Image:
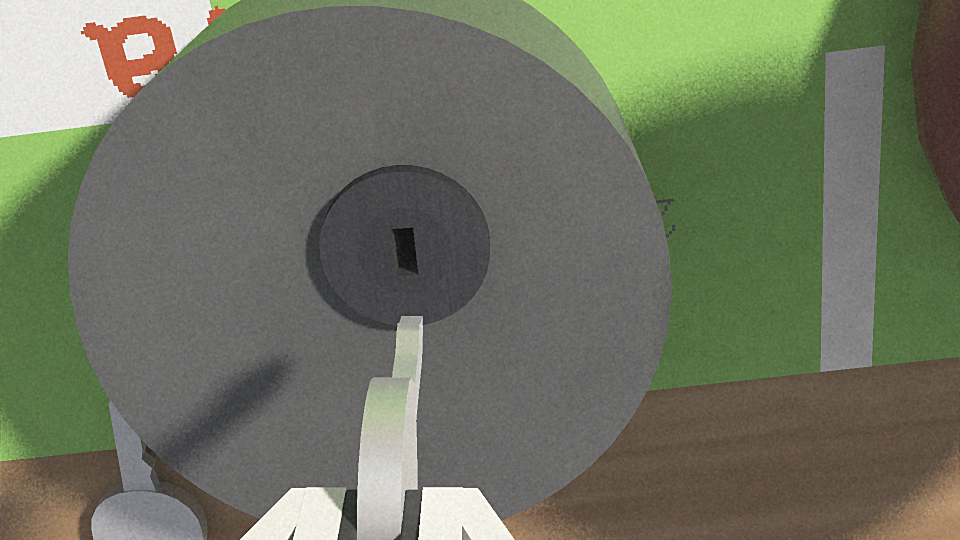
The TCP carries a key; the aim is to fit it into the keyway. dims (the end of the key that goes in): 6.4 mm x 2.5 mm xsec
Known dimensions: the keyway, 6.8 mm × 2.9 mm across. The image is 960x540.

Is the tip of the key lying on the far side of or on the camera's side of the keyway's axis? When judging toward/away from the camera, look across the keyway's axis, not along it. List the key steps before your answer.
Tip at (412, 323), keyway at (404, 251)
Gap along the axis ≈ 17.0 mm
Pushed straight in, it lands at (419, 261)
Its miss has a component of 7.4 px away from the camera
Scale that way ≈ 6.82 px/mm
Offset = 7.4 / 6.82 = 1.1 mm
=> far side

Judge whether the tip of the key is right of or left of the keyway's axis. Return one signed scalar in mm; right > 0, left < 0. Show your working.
Tip at (412, 323), keyway at (404, 251)
Gap along the axis ≈ 17.0 mm
Pushed straight in, it lands at (419, 261)
Its miss has a component of 16.0 px right
Scale that way ≈ 7.57 px/mm
Offset = 16.0 / 7.57 = 2.1 mm
=> 2.1

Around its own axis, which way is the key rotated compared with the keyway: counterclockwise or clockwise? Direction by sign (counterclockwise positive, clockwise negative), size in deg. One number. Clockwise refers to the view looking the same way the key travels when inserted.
-4

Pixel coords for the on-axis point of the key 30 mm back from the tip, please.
(393, 481)

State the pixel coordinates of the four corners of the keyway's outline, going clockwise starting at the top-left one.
(391, 228), (413, 227), (418, 274), (396, 275)

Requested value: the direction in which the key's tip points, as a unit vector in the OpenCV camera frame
[0.00, -0.44, 0.90]

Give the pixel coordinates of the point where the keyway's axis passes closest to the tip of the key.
(395, 312)

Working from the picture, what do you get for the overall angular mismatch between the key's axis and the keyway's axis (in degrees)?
0 degrees
